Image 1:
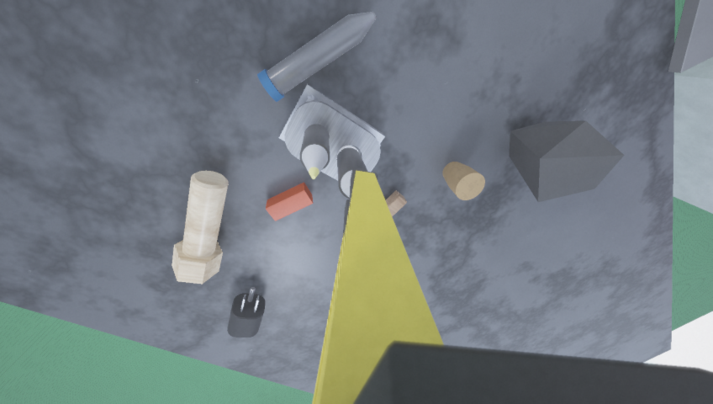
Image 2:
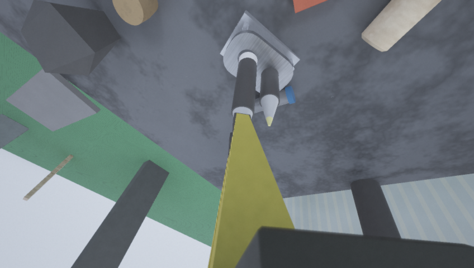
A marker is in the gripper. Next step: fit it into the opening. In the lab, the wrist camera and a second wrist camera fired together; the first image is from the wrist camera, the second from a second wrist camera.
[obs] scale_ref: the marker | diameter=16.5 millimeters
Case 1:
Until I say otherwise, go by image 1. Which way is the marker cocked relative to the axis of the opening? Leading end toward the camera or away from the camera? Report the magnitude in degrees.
Away, 8°
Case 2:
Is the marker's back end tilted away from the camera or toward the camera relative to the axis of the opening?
Toward
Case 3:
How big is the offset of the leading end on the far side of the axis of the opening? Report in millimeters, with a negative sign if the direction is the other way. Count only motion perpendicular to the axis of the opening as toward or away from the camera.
-0.5
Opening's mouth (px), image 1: (350, 156)
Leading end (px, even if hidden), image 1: (348, 157)
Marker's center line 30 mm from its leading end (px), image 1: (351, 167)
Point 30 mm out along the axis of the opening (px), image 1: (354, 173)
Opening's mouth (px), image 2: (246, 58)
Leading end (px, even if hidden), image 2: (248, 59)
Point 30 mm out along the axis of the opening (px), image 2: (243, 76)
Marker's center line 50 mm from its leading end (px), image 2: (243, 100)
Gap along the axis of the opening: 1.2 mm
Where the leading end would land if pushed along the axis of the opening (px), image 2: (248, 59)
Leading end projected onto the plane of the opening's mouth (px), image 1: (348, 156)
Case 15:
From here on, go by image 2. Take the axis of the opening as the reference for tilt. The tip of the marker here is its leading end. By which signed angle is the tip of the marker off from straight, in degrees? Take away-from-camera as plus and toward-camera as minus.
-8°
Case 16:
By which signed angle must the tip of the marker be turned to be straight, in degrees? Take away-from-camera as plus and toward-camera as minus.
+8°
